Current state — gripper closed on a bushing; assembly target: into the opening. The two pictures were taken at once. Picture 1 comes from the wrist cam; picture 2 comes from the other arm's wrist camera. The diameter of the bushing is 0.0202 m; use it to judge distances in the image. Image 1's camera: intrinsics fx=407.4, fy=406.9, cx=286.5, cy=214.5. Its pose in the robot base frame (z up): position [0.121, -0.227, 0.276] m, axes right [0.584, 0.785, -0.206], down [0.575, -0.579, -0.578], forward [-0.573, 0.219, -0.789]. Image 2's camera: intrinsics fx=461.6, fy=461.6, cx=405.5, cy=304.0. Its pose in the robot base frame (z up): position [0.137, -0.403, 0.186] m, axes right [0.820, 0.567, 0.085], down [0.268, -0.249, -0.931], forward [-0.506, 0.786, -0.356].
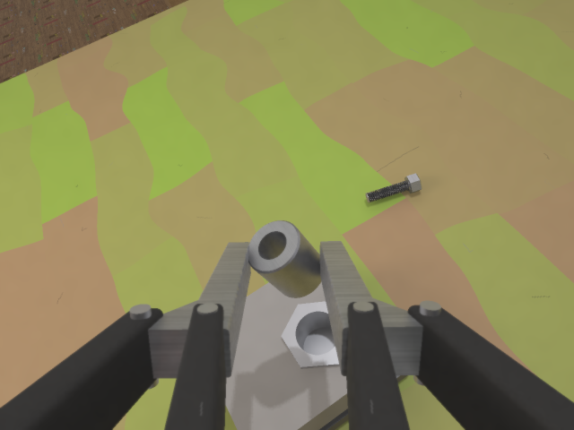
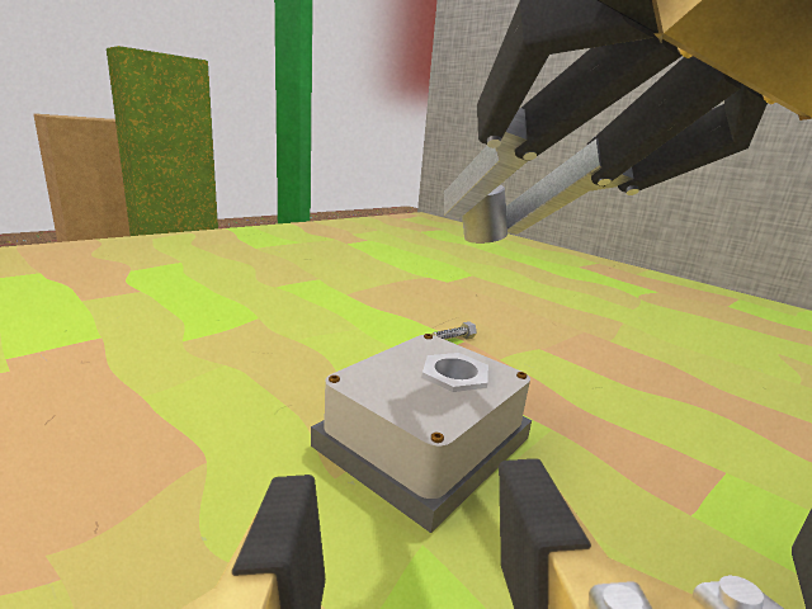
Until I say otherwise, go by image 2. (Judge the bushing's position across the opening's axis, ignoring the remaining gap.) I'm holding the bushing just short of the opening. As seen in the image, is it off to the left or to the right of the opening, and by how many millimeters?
To the right, 5.1 mm

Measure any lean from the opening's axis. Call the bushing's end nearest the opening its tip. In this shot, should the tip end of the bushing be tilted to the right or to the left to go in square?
It should be tilted to the left.

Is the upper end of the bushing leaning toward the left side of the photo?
Yes

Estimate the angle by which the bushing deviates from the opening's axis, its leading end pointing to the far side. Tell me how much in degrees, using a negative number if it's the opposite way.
+8

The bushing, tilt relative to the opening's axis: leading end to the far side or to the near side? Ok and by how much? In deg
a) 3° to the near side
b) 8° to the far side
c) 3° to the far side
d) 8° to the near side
b

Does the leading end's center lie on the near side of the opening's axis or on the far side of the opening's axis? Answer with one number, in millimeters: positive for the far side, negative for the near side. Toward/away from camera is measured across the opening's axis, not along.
-1.0

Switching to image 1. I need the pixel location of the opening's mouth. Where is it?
(317, 332)

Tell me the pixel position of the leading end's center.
(299, 272)

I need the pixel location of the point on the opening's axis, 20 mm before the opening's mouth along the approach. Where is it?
(311, 318)

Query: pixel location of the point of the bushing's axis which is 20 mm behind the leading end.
(275, 248)

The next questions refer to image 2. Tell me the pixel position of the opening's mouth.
(456, 368)

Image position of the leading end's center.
(485, 235)

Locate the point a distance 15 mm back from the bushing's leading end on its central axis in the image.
(483, 204)

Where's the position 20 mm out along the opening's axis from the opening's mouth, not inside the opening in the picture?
(461, 334)

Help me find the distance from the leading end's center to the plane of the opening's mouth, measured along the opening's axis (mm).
72.5 mm

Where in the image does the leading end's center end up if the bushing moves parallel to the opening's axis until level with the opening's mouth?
(465, 370)

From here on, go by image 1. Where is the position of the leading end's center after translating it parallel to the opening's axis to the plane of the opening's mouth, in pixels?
(325, 338)

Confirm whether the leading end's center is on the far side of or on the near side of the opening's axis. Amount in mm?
near side, 4.4 mm

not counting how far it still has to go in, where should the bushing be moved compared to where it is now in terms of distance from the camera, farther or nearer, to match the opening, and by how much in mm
farther, 4.4 mm
